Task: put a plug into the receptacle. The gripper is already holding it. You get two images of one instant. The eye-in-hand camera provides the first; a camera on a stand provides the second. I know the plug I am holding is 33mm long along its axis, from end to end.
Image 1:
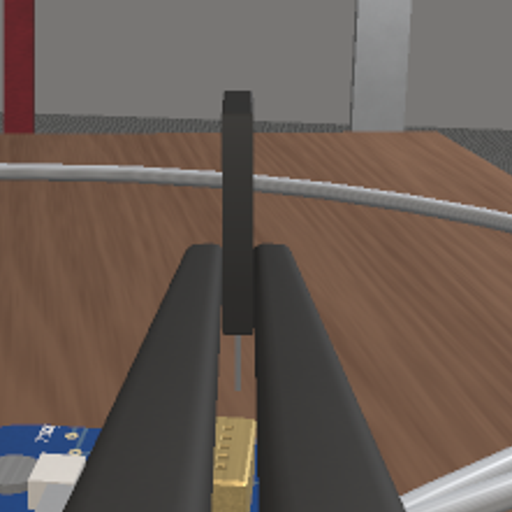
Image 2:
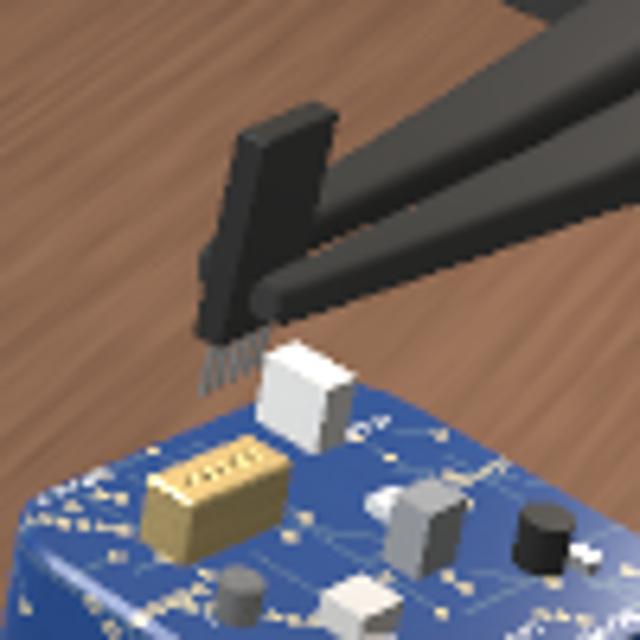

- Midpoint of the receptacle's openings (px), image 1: (224, 446)
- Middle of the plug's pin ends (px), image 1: (238, 370)
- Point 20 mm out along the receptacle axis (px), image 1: (229, 291)
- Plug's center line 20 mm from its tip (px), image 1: (238, 210)
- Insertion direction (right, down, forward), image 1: [-0.03, 0.98, 0.17]
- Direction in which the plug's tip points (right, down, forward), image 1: [0.00, 0.98, 0.19]
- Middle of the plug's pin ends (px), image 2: (230, 381)
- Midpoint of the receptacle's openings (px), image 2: (221, 468)
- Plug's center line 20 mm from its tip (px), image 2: (265, 226)
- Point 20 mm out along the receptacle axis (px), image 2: (250, 312)
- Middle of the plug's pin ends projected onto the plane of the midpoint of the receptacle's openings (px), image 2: (215, 460)
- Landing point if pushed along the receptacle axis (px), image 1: (235, 449)

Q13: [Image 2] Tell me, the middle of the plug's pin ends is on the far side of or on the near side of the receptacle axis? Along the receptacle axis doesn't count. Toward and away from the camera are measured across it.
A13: Far side
